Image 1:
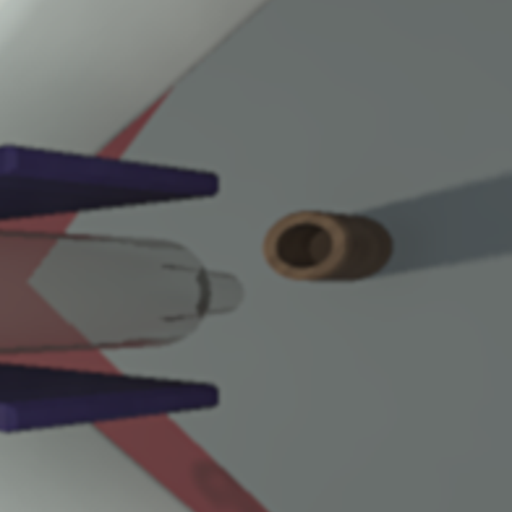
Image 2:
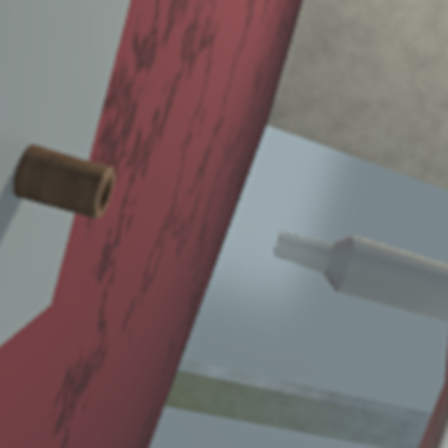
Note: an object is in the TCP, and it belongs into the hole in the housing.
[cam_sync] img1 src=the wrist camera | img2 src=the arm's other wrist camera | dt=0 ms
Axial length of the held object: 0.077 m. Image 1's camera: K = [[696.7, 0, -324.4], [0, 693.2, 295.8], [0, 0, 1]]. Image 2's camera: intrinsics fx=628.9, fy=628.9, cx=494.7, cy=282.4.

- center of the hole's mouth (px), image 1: (303, 245)
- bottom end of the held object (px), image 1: (219, 293)
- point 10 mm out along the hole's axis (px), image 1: (260, 243)
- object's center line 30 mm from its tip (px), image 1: (17, 292)
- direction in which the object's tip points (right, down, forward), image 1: [0.90, 0.00, 0.43]
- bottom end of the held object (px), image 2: (276, 243)
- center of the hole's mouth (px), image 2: (106, 194)
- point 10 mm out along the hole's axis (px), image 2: (171, 213)
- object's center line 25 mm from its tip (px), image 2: (414, 284)
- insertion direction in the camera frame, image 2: [-0.89, -0.28, -0.36]
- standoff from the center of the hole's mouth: 27.4 mm
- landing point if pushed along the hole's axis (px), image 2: (95, 190)
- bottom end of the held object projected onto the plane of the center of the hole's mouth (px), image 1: (349, 293)

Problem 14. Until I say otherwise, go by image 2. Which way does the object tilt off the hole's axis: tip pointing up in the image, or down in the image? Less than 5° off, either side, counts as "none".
none

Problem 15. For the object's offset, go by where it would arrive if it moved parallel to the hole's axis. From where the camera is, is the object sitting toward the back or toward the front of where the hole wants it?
front

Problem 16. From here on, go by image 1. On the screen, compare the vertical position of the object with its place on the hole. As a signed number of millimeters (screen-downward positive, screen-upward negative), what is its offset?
+5.6 mm

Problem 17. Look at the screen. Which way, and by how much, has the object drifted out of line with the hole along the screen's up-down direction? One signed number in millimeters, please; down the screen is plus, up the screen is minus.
+5.6 mm
